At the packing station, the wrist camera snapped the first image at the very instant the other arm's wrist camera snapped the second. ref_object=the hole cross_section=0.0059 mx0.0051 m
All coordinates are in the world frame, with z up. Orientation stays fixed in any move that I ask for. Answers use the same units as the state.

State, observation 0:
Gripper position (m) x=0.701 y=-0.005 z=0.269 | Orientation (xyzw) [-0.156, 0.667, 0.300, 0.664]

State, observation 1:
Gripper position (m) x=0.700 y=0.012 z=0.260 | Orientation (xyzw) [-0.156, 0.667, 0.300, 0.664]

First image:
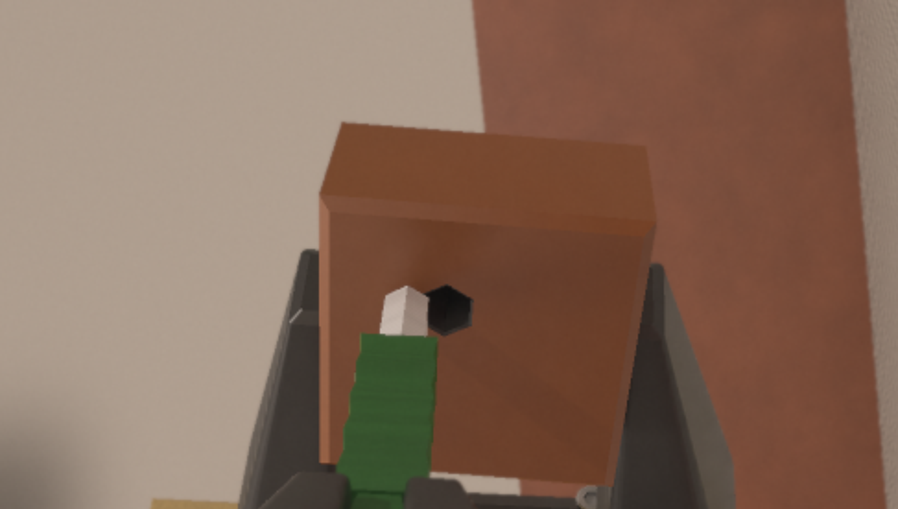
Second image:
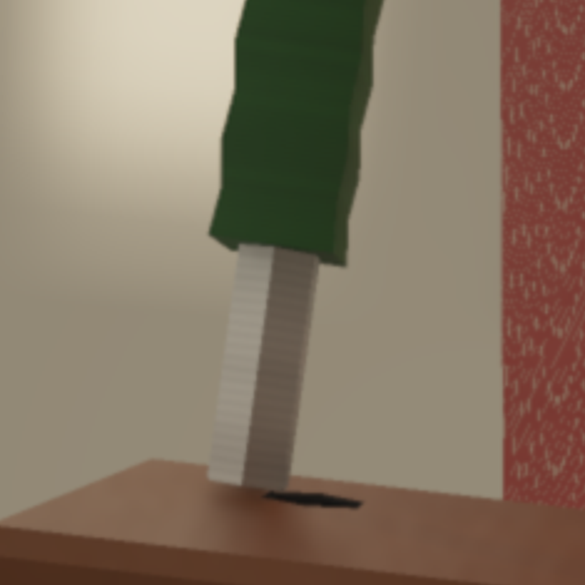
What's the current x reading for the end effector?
0.700 m

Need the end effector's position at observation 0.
x=0.701 y=-0.005 z=0.269
